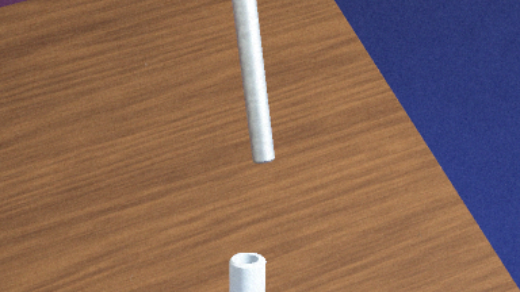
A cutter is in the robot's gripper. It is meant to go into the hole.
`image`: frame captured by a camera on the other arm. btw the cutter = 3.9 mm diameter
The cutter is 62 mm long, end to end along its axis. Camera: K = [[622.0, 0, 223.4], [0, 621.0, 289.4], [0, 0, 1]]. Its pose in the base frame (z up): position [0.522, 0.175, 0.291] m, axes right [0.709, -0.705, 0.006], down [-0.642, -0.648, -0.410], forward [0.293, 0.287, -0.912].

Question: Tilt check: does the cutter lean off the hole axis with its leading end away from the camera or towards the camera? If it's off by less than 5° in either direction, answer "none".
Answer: towards
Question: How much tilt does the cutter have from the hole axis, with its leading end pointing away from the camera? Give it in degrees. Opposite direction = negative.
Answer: -7
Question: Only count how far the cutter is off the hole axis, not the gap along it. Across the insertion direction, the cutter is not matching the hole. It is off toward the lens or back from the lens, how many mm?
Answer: Toward the lens, 2.3 mm.
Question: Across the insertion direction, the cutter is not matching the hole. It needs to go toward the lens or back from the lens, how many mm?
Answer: Back from the lens, 2.3 mm.
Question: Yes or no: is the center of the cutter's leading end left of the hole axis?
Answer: no
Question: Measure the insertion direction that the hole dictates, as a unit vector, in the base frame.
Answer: [-0.43, -0.45, -0.78]
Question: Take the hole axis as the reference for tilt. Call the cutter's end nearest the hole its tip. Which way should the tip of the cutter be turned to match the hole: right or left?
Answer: Left
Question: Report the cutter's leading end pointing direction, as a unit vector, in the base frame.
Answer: [-0.40, -0.61, -0.69]
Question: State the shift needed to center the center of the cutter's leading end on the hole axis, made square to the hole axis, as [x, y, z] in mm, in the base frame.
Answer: [-0.4, 3.1, -1.5]
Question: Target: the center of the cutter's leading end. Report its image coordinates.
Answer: (263, 161)
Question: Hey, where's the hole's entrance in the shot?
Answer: (247, 258)
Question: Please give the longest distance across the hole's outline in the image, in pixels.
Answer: 22 px
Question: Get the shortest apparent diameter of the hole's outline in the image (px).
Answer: 9 px
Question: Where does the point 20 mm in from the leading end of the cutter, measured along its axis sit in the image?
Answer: (248, 39)
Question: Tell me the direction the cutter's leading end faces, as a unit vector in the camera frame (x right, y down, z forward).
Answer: [0.14, 0.93, 0.33]
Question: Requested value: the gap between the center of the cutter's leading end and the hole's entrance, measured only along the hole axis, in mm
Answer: 19.7 mm
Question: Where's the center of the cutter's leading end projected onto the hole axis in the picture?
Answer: (249, 158)
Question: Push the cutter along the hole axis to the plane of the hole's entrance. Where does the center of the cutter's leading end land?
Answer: (261, 264)
